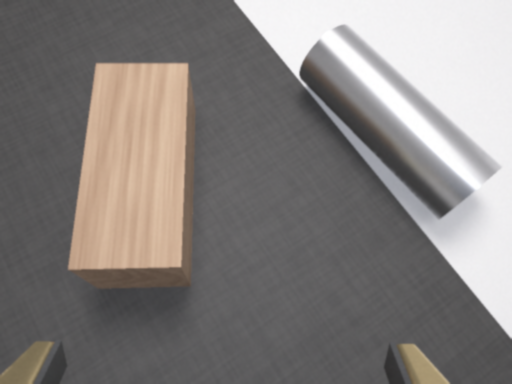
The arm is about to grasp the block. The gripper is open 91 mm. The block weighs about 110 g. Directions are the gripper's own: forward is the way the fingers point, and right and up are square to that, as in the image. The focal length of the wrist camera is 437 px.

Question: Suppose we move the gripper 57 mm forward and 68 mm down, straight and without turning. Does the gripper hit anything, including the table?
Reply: Yes

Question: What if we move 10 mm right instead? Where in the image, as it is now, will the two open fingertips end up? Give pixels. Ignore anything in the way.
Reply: (100, 353) and (420, 355)
